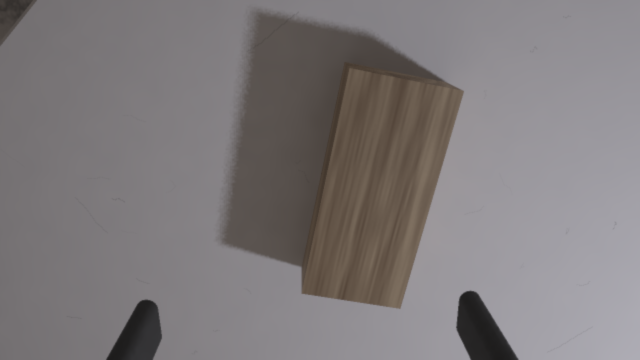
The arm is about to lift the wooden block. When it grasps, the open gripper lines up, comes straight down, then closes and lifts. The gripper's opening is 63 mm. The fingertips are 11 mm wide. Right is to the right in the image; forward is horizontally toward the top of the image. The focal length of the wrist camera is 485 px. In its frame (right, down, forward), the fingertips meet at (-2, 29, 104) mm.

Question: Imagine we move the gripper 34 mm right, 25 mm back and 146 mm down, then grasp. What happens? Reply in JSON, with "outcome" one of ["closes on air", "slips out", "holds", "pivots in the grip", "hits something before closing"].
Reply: {"outcome": "holds"}

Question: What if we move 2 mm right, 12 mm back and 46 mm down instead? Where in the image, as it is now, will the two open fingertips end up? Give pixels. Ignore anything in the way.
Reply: (211, 263) and (413, 258)

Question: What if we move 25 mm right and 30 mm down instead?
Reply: (286, 250) and (514, 245)

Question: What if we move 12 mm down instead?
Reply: (175, 288) and (440, 280)

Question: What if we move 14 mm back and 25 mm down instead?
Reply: (192, 307) and (423, 301)

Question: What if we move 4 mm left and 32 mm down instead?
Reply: (179, 249) and (408, 244)

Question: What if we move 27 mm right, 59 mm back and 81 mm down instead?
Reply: (298, 321) and (450, 317)
